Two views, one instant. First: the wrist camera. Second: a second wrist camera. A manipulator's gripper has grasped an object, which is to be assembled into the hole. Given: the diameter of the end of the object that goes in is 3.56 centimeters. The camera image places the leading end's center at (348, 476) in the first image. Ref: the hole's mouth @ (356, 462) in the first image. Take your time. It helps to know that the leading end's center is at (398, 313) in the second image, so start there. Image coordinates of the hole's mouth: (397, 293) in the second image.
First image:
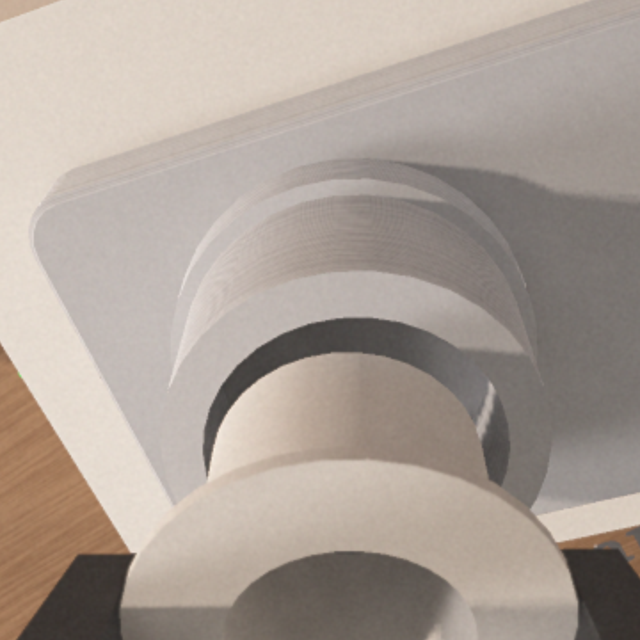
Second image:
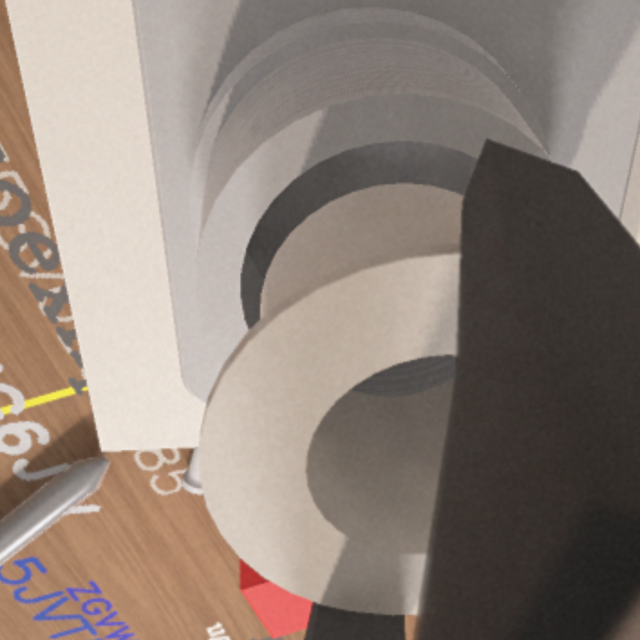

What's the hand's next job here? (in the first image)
It's lined up and straight, so push it straight in.
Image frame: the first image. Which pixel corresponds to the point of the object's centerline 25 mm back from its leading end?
(349, 610)
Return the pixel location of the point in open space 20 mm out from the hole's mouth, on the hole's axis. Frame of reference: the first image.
(359, 560)
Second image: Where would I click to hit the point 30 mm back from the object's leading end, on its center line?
(435, 459)
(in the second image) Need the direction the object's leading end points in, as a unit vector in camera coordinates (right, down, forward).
[-0.17, -0.62, 0.77]
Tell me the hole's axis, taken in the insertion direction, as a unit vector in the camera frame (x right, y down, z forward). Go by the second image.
[-0.17, -0.62, 0.77]
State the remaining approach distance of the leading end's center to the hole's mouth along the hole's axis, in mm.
3.3 mm
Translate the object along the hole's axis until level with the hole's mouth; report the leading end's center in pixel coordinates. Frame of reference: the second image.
(394, 300)
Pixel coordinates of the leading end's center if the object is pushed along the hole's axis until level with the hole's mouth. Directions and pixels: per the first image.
(348, 461)
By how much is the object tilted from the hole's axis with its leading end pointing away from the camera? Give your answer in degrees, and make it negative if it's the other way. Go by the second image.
0
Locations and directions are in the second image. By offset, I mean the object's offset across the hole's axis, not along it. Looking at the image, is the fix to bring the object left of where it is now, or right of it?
The fix is to bring it right.
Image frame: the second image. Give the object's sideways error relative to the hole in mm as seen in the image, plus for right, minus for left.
-0.6 mm
